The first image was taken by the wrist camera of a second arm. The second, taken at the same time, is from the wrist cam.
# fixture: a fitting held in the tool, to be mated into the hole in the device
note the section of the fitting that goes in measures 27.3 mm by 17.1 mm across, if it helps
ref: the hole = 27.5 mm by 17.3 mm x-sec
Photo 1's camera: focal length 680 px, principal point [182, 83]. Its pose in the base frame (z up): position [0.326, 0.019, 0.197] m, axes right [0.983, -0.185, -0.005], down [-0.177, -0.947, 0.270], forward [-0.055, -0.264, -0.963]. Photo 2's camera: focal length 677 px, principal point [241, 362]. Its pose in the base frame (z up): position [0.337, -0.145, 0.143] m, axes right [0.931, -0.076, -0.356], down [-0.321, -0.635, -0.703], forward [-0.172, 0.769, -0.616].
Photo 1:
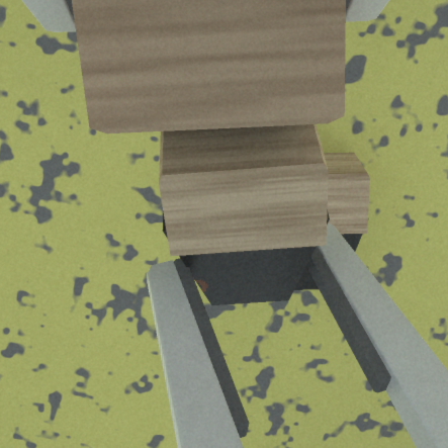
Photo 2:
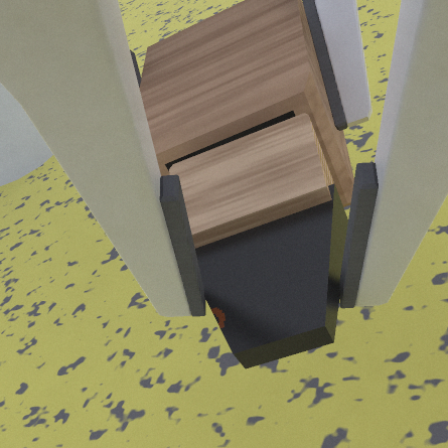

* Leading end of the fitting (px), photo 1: [238, 137]
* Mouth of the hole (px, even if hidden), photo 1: [219, 100]
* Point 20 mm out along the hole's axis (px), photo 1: [225, 201]
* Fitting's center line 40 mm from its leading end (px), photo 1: [249, 288]
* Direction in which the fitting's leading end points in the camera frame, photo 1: [-0.10, -0.82, -0.57]
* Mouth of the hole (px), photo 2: [245, 173]
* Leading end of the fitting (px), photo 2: [252, 169]
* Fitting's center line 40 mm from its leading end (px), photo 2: [282, 343]
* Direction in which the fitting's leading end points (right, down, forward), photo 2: [-0.12, -0.85, 0.51]
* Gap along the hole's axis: 5 mm
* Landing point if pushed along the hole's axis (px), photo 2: [251, 154]
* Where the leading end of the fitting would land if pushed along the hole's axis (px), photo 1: [237, 107]
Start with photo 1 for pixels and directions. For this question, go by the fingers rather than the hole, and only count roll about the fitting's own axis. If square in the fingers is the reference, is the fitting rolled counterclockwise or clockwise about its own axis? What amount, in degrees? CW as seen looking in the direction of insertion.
Counterclockwise, 17.7 degrees
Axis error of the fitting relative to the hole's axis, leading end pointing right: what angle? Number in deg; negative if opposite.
-0.9
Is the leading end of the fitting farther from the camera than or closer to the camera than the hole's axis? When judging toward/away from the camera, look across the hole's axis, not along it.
Closer
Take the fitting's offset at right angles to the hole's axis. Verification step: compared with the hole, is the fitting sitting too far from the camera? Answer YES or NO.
NO
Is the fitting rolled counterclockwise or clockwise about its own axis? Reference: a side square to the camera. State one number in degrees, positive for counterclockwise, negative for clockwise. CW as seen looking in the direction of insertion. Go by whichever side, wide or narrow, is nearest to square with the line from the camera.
-1.6
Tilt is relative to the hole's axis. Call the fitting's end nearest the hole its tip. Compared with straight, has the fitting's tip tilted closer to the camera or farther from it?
Closer to the camera.
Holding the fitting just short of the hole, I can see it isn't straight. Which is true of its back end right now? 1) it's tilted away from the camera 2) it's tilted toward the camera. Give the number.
1
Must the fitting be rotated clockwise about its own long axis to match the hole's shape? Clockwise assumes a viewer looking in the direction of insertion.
No
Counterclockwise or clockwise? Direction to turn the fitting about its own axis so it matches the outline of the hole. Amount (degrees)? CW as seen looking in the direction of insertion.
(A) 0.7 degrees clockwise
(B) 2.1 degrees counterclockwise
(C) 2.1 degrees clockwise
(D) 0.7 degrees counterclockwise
B
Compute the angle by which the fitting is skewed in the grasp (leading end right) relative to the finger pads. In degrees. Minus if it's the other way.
-5.3
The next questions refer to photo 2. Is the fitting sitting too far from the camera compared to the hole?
No
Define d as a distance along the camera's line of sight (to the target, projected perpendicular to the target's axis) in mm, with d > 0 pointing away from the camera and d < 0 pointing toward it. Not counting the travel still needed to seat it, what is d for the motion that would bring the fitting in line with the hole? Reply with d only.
4
